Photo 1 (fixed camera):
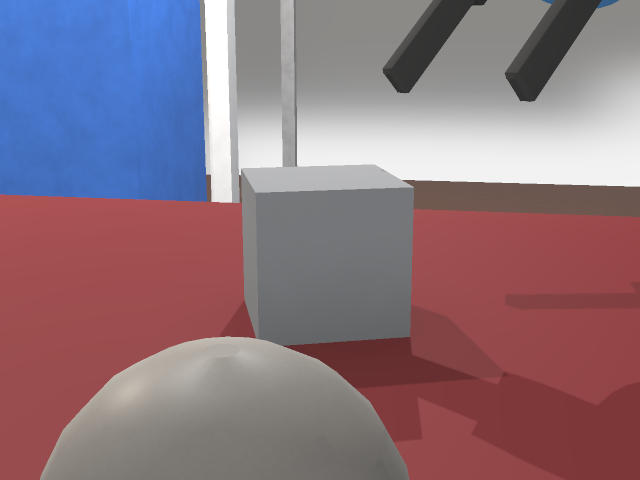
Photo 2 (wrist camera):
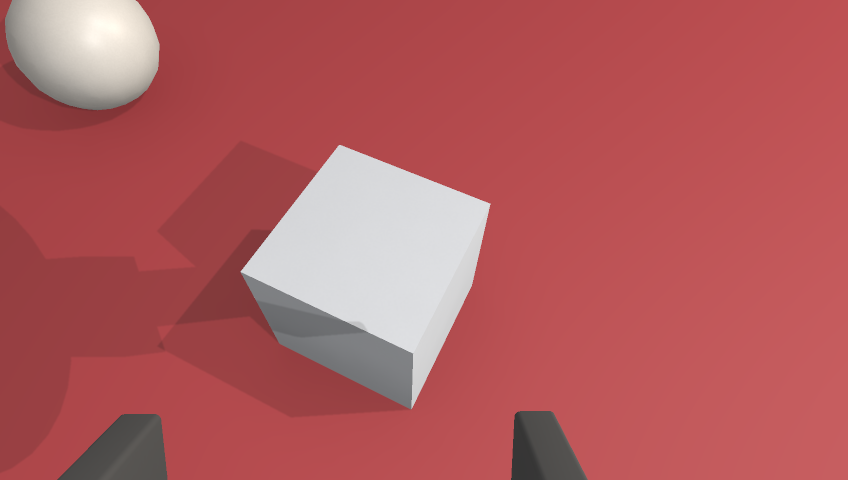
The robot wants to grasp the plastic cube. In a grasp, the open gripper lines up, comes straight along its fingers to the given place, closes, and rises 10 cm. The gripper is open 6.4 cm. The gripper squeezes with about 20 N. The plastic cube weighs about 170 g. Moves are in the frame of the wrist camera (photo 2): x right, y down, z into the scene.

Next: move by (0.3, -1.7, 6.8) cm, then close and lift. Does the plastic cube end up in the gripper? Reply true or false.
false

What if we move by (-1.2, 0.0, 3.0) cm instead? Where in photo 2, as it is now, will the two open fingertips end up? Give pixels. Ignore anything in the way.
(180, 398) and (442, 396)

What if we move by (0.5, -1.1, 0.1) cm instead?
(197, 386) and (536, 384)

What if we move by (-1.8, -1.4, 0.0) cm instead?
(74, 373) and (418, 371)

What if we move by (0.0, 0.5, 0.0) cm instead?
(168, 476) and (510, 472)

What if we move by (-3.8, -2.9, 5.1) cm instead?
(122, 275) and (348, 275)

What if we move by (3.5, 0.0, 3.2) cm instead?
(375, 395) and (630, 393)
